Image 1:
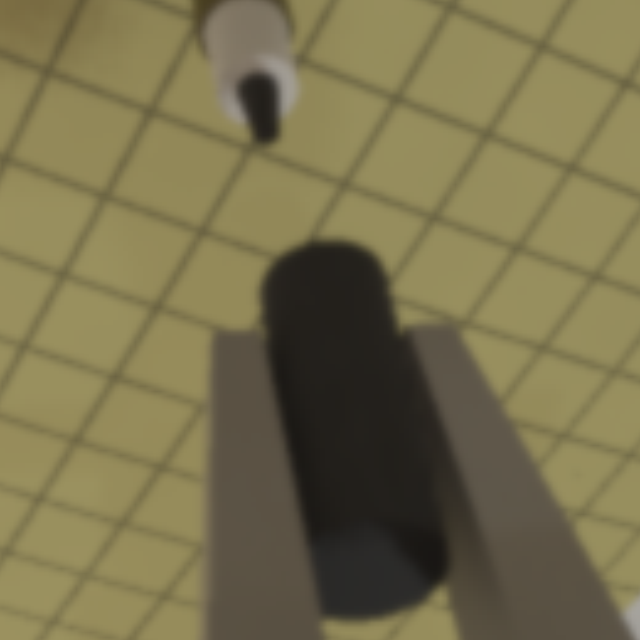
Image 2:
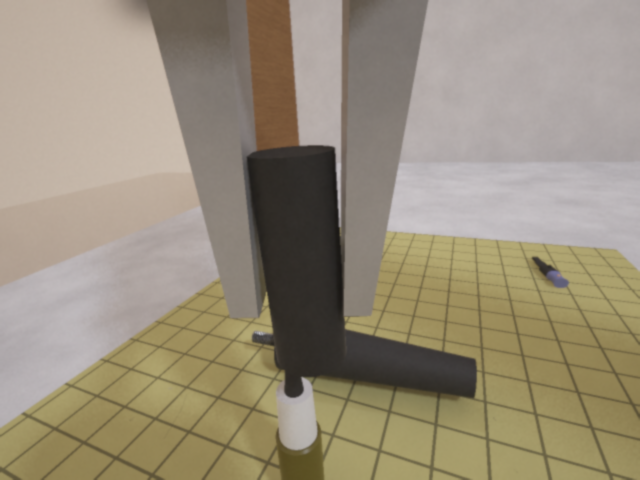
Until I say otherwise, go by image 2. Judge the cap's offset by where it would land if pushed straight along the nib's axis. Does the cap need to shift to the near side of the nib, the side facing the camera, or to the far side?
far
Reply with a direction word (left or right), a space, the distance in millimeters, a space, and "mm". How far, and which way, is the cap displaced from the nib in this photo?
right 4.9 mm
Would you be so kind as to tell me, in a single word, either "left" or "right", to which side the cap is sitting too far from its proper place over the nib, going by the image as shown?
right
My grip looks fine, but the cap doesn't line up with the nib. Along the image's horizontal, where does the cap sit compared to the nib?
To the right of it.
